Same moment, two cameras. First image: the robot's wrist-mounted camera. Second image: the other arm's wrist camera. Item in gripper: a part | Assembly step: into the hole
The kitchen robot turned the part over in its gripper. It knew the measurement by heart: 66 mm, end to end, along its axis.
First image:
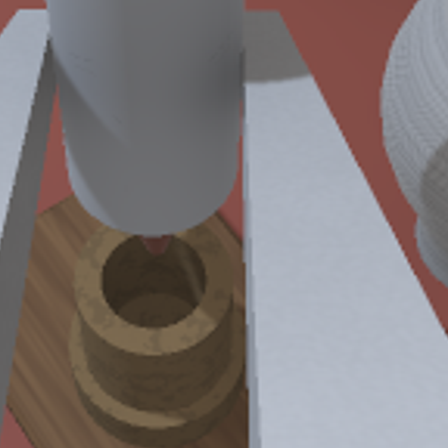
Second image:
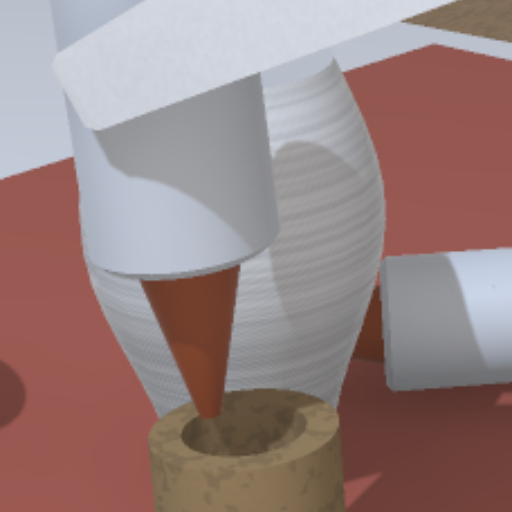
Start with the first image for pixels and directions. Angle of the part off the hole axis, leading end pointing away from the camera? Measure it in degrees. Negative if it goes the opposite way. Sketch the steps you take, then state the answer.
Leading end at x=156, y=246
30 mm back along its center line: x=150, y=109
If it were straight, that would be at x=149, y=122
The difference has a component of 13.5 px away from the camera
At about 7.91 px/mm, that's 13.5 / 7.91 = 1.7 mm
Its top leans asin(1.7 / 30) = 3° that way, so its leading end points towards the camera
Answer: -3

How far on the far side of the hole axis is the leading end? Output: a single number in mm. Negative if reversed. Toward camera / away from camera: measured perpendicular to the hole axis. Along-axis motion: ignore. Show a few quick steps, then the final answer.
The first image: leading end at x=156, y=246, hole at x=153, y=279
The second image: leading end at x=210, y=414, hole at x=244, y=428
Let g be the gap along the axis, d the offset away from the first image's camera, and s the offset to the right in the first image
s ≈ 0.6 mm
In the first image it looks 4.0 mm out along the axis: 0.42 g + 0.91 d = 4.0
In the second image it looks 1.9 mm out along the axis: 0.91 g + 0.16 d + 0.39 s = 1.9
Solving: g = 1.2 mm, d = 3.9 mm
Answer: 3.9

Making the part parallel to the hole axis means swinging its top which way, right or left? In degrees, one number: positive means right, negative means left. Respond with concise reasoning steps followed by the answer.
Leading end at x=156, y=246
30 mm back along its center line: x=150, y=109
If it were straight, that would be at x=149, y=122
The difference has a component of 1.2 px right
At about 9.29 px/mm, that's 1.2 / 9.29 = 0.1 mm
Its top leans asin(0.1 / 30) = 0° that way
Answer: 0
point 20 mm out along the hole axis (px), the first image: x=148, y=203
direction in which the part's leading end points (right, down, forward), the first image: [0.04, 0.62, 0.78]
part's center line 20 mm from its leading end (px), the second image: x=184, y=234
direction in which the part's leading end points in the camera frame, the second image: [0.08, 0.96, 0.27]
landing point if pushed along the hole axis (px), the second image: x=211, y=424
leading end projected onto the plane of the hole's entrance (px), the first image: x=156, y=250
